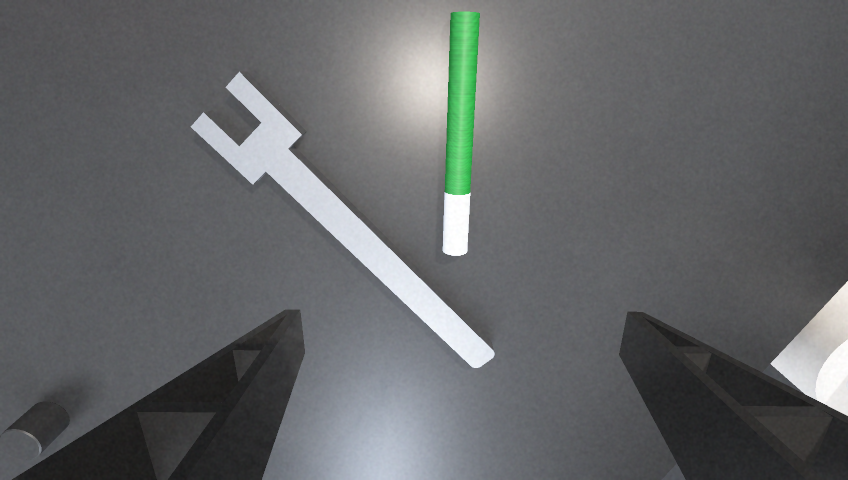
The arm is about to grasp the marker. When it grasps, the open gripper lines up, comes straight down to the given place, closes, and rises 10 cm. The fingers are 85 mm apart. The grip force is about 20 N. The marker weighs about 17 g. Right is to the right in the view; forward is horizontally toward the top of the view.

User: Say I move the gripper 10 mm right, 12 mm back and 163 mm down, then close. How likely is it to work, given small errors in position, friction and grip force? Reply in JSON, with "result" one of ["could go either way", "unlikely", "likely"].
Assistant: {"result": "unlikely"}
